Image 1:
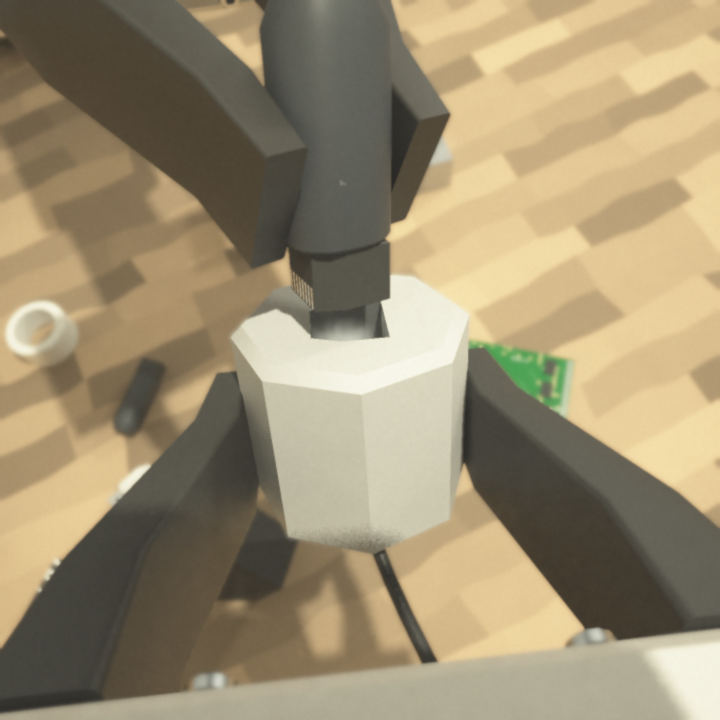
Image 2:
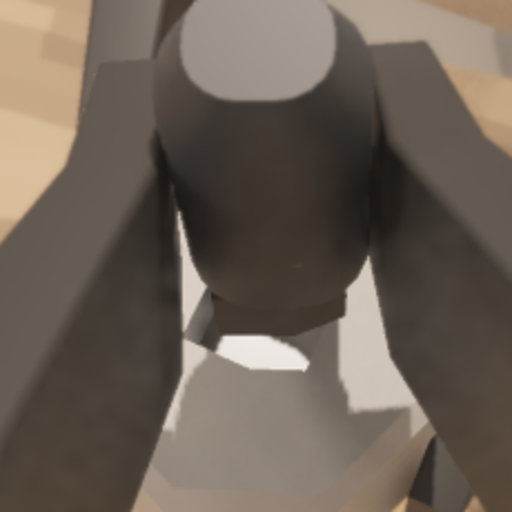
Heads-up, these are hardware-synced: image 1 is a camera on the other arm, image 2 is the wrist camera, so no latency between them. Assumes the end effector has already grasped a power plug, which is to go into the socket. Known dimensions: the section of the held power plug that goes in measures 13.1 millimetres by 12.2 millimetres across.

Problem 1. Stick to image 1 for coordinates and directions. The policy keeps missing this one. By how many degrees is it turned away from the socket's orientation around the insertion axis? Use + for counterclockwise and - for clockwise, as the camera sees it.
23°
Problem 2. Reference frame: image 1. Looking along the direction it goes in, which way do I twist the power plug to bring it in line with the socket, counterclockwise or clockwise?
Twist it 23° clockwise.
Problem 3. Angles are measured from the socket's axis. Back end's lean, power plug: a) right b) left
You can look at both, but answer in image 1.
a
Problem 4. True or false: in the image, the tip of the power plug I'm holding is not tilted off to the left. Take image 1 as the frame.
False
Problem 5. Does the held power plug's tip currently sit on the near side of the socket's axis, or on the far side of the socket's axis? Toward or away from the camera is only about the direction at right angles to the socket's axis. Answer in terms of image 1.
Near side
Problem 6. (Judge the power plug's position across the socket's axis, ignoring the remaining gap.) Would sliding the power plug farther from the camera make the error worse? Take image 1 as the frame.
No
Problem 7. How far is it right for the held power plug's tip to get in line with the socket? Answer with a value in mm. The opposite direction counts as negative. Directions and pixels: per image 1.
1.3
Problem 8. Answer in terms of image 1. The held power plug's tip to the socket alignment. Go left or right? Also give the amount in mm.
Right, 1.3 mm
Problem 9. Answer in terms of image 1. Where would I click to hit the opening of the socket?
(347, 320)
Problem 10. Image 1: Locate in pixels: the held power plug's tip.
(337, 292)
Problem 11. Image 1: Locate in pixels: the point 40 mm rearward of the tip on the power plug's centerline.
(325, 13)
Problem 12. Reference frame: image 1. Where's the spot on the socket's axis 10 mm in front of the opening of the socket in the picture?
(343, 266)
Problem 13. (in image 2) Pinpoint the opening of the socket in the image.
(266, 302)
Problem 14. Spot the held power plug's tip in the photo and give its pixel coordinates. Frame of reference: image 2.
(284, 272)
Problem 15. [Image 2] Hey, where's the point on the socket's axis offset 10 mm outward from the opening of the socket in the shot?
(264, 268)
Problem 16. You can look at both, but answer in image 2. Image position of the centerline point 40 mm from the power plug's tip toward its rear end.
(261, 70)
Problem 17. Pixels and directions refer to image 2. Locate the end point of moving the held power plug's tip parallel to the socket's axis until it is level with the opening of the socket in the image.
(284, 294)
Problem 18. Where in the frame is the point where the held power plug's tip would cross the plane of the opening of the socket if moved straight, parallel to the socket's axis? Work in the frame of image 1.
(340, 326)
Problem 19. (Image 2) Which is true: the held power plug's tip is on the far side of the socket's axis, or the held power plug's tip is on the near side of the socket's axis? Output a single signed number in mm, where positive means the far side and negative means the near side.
0.8
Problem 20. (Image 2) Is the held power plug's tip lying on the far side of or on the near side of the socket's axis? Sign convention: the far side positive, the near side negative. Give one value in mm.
0.8
